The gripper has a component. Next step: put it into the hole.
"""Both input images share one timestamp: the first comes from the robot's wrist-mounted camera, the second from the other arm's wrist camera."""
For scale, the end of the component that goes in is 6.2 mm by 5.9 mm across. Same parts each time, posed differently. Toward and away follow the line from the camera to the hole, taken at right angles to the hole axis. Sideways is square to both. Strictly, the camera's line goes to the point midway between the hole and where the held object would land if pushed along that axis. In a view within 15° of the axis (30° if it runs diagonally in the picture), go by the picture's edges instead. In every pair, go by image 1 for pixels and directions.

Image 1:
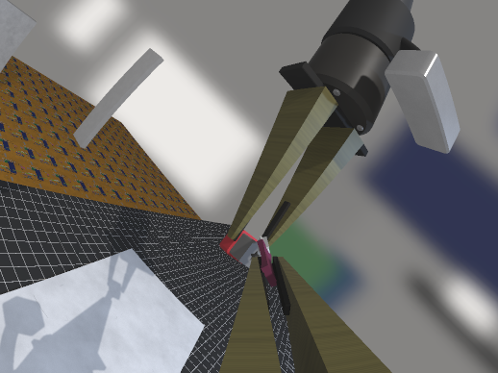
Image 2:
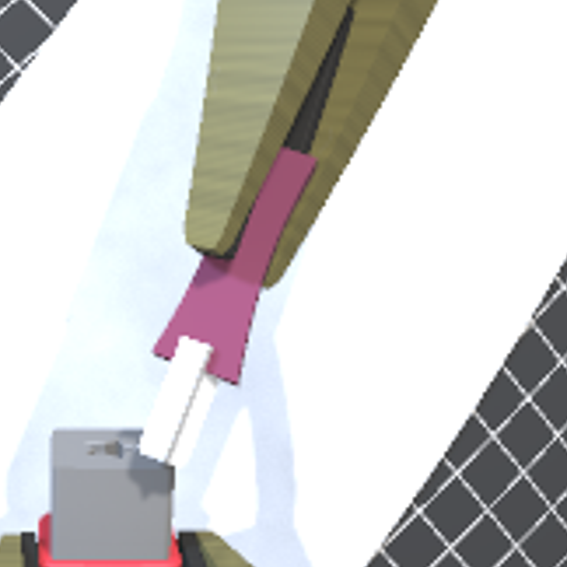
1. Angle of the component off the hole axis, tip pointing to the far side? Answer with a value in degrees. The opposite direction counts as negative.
22.7
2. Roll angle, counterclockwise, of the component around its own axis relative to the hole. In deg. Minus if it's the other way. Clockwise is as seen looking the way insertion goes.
-19.3

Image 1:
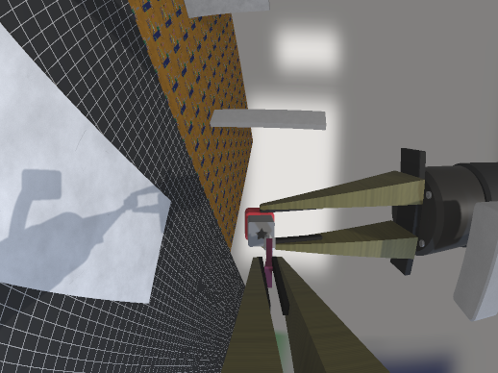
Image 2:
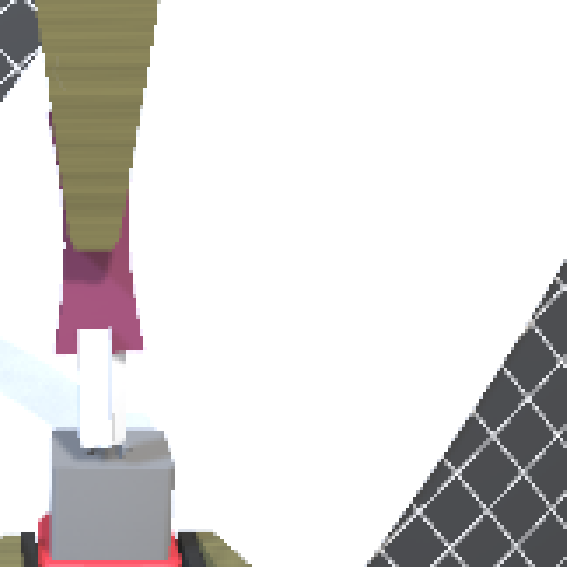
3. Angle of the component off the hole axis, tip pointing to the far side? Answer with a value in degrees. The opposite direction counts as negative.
-0.3
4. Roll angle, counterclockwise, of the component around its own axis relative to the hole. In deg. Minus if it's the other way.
2.8
